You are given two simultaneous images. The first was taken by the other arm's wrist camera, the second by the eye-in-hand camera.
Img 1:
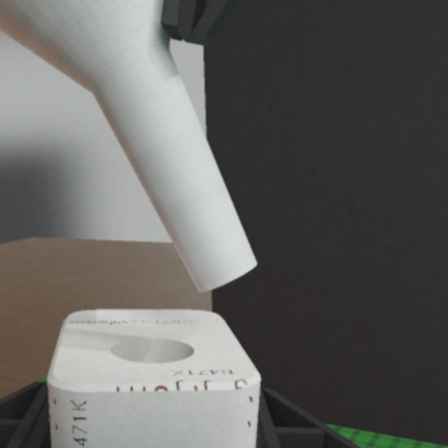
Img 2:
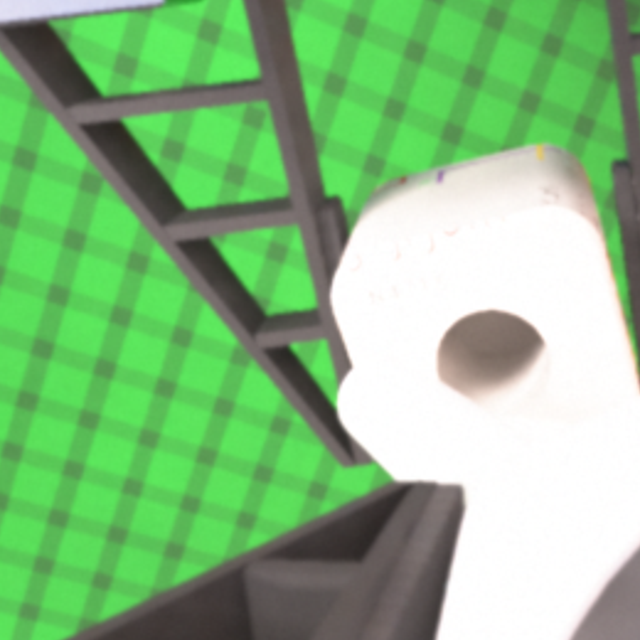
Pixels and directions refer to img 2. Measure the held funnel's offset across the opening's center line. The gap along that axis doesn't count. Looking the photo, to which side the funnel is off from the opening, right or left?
Left
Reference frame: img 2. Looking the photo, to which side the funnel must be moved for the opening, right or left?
Right
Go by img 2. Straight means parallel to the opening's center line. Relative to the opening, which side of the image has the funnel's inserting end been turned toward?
Left
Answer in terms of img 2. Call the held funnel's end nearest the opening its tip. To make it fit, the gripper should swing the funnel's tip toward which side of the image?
Right
